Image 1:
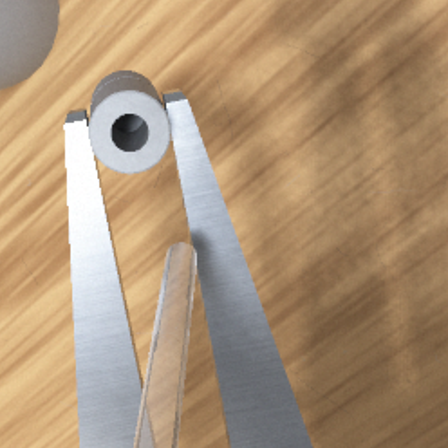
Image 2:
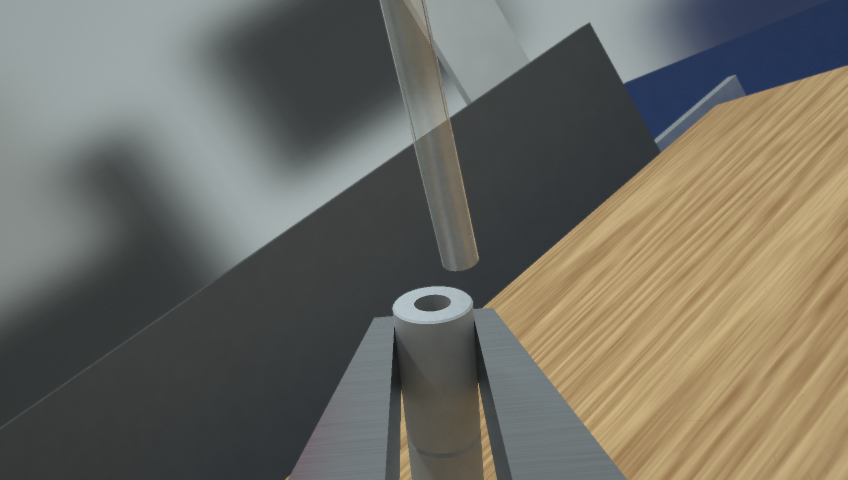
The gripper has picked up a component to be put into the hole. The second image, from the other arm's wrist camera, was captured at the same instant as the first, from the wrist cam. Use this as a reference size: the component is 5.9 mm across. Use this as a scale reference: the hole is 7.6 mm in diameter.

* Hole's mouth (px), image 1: (129, 132)
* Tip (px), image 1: (181, 257)
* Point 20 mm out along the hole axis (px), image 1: (132, 147)
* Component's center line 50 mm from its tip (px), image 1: (164, 378)
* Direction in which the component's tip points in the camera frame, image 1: [0.09, -0.43, 0.90]
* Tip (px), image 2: (460, 261)
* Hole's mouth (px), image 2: (432, 302)
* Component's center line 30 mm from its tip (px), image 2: (419, 78)
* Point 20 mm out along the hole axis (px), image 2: (424, 209)
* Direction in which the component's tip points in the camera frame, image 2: [0.22, 0.86, 0.45]
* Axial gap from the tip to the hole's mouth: 18.0 mm
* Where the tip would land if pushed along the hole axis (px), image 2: (467, 358)
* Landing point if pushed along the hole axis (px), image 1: (175, 236)
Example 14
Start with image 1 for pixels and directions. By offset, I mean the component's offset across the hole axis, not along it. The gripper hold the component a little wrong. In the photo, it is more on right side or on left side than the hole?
Right side
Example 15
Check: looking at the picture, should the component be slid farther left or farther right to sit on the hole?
Farther left
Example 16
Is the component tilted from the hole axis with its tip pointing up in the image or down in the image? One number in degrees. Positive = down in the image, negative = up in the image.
-8
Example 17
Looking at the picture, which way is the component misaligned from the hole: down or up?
Down
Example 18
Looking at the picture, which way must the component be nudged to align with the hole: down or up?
Up
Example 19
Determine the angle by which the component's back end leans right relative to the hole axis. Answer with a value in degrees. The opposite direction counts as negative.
-6
